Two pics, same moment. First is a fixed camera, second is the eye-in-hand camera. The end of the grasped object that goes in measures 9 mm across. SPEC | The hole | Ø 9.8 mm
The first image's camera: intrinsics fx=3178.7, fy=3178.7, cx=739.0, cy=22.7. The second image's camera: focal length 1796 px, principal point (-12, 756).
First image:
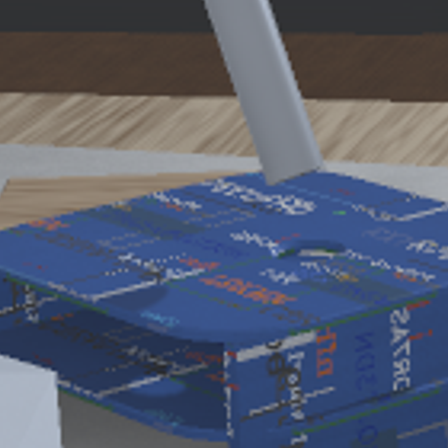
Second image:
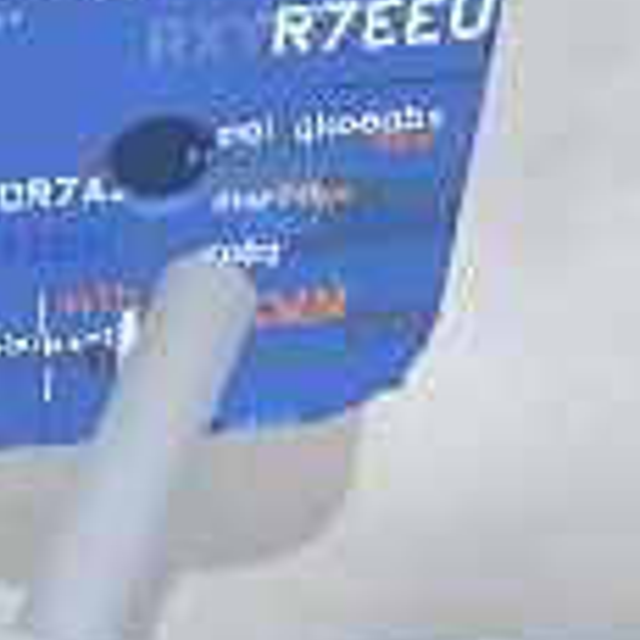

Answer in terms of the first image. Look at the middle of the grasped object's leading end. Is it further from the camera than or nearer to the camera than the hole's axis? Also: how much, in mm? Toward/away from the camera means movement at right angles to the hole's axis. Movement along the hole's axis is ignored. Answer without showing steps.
4.7 mm nearer
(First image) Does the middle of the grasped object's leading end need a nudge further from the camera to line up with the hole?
yes
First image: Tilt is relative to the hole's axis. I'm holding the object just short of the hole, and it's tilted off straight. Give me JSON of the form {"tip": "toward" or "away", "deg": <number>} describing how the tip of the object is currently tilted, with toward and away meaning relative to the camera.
{"tip": "toward", "deg": 17}
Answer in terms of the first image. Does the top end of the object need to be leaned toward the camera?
Yes
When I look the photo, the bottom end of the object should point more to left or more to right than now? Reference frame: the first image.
left
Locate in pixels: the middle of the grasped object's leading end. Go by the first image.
(296, 176)
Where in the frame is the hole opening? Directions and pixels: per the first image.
(307, 250)
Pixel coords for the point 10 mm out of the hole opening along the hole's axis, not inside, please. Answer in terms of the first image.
(305, 186)
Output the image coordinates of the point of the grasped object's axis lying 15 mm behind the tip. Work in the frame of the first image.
(264, 82)
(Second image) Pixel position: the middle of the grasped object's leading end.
(208, 291)
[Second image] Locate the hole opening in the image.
(162, 166)
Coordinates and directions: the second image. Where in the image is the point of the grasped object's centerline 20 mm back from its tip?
(141, 456)
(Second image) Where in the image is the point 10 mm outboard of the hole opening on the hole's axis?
(173, 239)
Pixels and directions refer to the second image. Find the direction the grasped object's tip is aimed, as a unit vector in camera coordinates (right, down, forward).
[0.34, -0.83, 0.44]
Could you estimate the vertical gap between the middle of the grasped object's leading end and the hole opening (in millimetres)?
12.9
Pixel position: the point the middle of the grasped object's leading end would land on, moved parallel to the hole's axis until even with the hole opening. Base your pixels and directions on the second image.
(193, 196)
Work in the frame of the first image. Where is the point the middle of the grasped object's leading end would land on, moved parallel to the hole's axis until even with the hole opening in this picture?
(300, 258)
